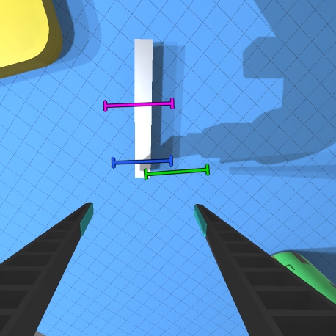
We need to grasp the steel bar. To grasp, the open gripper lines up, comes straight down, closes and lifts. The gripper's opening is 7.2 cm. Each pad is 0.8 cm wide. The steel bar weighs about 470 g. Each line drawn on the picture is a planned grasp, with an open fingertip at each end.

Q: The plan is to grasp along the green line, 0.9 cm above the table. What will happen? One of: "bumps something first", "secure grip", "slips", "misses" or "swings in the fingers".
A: bumps something first
